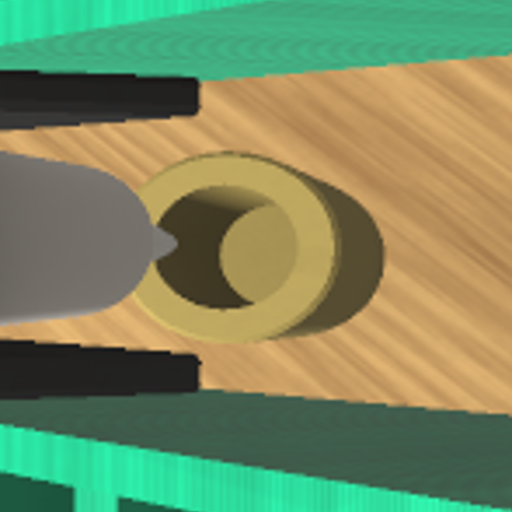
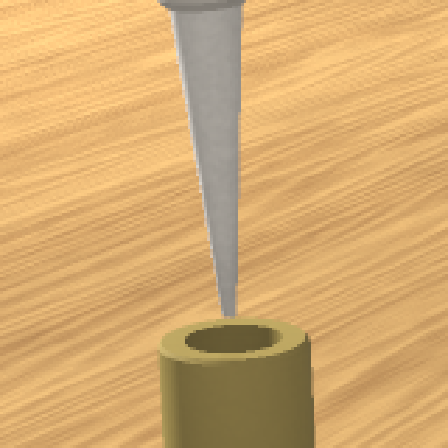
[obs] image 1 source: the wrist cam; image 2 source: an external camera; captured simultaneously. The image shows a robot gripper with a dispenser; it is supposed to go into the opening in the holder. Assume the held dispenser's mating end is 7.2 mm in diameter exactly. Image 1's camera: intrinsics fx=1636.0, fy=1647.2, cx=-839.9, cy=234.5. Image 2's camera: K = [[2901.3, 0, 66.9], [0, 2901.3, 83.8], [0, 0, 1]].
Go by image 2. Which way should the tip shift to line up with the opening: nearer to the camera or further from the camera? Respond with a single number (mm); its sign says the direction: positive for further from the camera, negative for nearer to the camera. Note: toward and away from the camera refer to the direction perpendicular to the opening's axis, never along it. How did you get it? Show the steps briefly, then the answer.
Tip at (229,316), opening at (233,338)
Gap along the axis ≈ 1.3 mm
Pushed straight in, it lands at (230,328)
Its miss has a component of 10.5 px further from the camera
Scale that way ≈ 2.89 px/mm
Offset = 10.5 / 2.89 = 3.6 mm
Answer: -3.6
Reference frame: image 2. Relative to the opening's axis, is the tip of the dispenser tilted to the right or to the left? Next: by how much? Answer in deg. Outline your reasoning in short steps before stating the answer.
Tip at (229,316)
30 mm back along its center line: (206,21)
If it were straight, that would be at (213,20)
The difference has a component of 6.9 px to the left
At about 10.25 px/mm, that's 6.9 / 10.25 = 0.7 mm
Its tail end leans asin(0.7 / 30) = 1° that way, so its tip points to the right
Answer: right, 1°
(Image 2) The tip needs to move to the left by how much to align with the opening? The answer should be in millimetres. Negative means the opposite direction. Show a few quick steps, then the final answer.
Tip at (229,316), opening at (233,338)
Gap along the axis ≈ 1.3 mm
Pushed straight in, it lands at (230,328)
Its miss has a component of 2.6 px to the left
Scale that way ≈ 10.09 px/mm
Offset = 2.6 / 10.09 = 0.3 mm
Answer: -0.3
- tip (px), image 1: (166,243)
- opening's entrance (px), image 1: (223,247)
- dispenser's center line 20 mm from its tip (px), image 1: (110,241)
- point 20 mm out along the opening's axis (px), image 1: (173,239)
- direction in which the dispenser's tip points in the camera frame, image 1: [0.66, 0.01, 0.75]
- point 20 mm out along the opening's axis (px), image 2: (222,141)
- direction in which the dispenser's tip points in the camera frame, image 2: [0.09, 0.98, 0.20]
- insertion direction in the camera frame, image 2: [0.06, 0.98, 0.20]
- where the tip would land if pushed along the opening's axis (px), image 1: (169,244)
